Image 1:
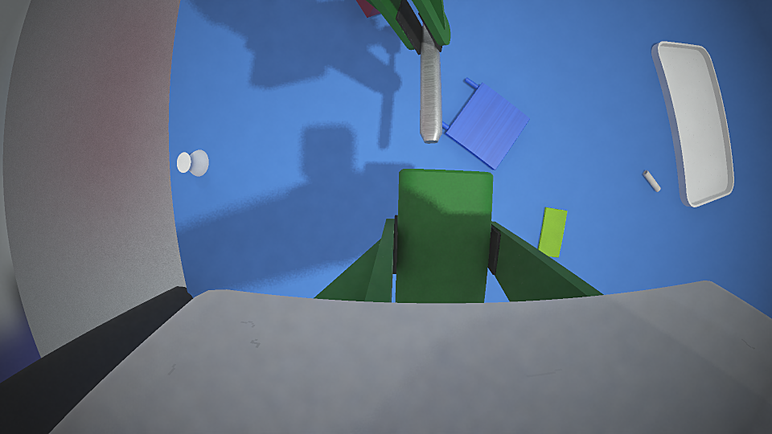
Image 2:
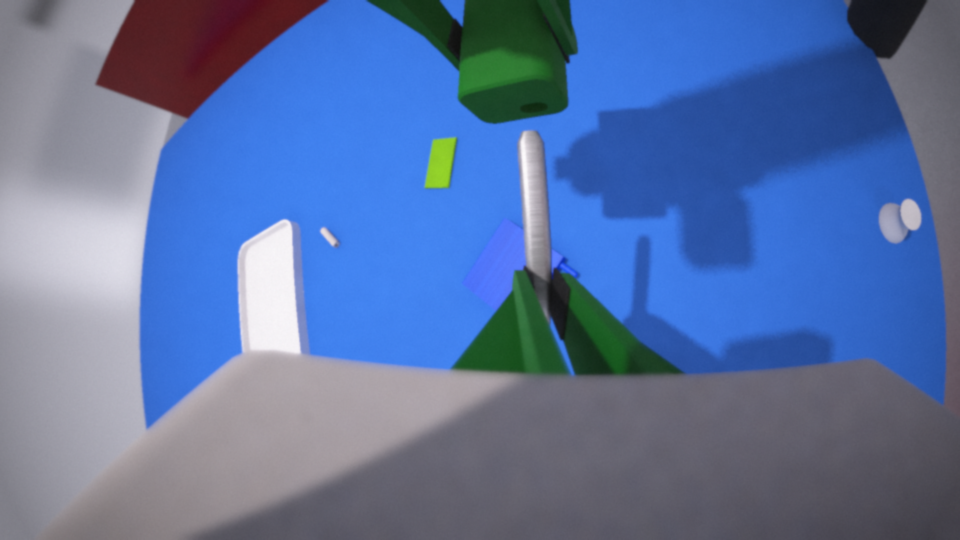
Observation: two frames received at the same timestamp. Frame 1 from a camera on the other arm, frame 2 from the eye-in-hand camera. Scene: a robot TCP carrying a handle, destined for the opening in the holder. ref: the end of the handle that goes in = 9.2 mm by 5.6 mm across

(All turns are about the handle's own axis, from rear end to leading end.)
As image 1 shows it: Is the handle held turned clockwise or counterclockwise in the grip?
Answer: clockwise
